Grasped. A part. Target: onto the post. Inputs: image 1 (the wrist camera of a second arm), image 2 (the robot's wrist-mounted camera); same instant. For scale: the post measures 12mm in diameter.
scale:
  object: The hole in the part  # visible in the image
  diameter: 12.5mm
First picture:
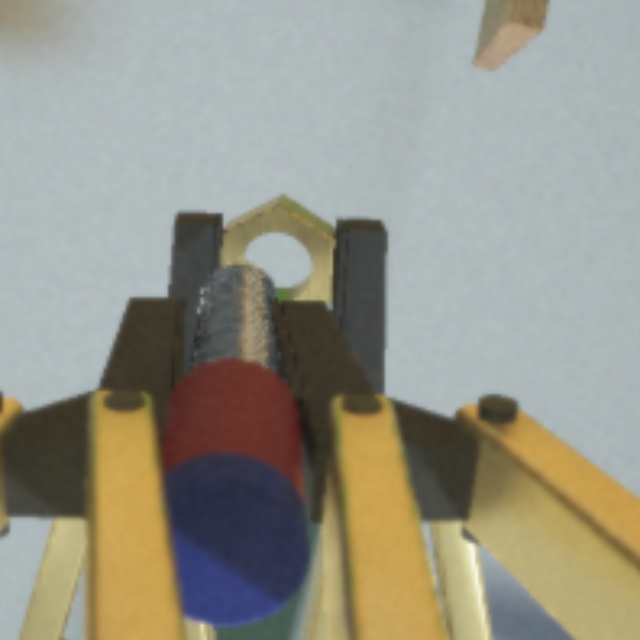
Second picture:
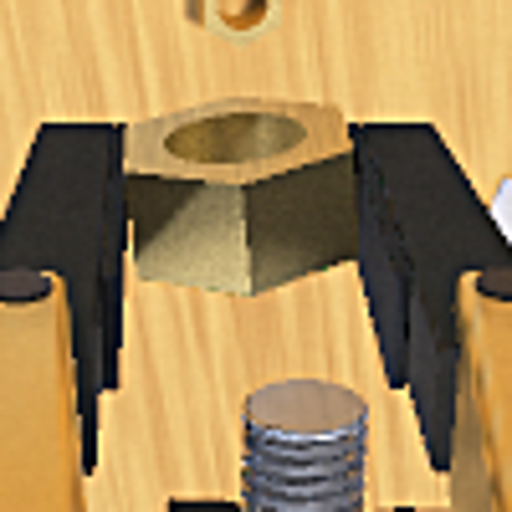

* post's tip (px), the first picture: (239, 296)
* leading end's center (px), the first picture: (275, 268)
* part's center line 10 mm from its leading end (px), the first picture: (280, 255)
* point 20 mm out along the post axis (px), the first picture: (241, 260)
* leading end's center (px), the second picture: (245, 244)
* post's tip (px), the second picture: (305, 404)
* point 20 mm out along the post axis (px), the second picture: (312, 201)
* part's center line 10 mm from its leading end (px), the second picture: (235, 139)
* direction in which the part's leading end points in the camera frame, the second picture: [0.09, 0.95, 0.31]
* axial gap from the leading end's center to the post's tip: 15.9 mm
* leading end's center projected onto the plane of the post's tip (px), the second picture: (242, 405)
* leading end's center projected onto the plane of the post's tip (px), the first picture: (277, 297)
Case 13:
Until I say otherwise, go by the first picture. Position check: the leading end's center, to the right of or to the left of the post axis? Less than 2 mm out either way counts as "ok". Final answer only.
right
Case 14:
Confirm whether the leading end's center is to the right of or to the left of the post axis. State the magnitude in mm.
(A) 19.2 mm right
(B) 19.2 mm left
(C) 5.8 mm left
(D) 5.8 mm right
D
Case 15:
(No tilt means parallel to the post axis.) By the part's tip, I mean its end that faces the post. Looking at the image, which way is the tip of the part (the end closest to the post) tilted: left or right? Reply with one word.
left
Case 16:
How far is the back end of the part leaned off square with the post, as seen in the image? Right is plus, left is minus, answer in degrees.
5.7°
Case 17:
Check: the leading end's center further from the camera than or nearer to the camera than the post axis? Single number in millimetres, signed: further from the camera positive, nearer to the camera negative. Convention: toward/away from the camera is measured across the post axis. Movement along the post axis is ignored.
+0.2
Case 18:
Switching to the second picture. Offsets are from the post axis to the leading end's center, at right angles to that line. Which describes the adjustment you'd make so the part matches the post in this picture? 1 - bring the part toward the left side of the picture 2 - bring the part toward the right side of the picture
2
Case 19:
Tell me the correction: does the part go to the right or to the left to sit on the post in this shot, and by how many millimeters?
To the right, 5.8 millimeters
